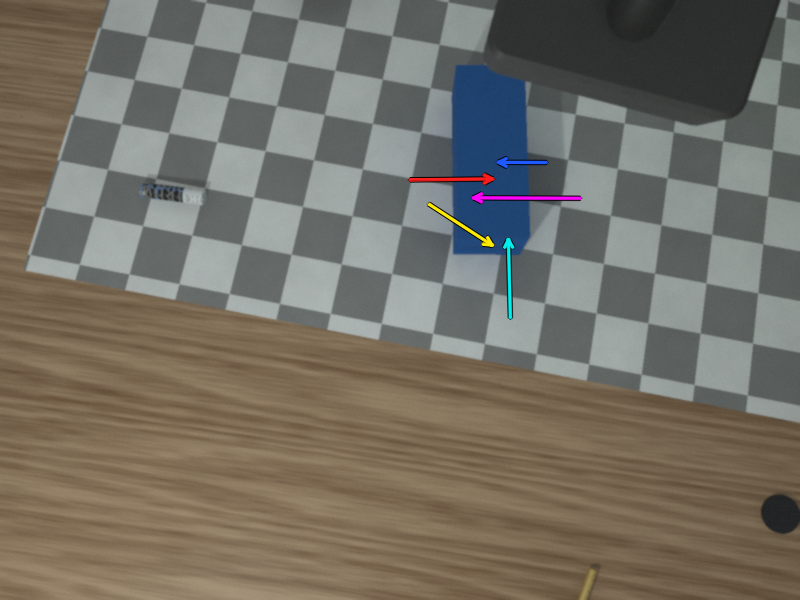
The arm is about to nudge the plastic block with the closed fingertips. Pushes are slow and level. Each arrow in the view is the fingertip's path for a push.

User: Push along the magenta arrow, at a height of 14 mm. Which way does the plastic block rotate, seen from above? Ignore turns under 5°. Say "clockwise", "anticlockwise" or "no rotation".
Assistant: clockwise
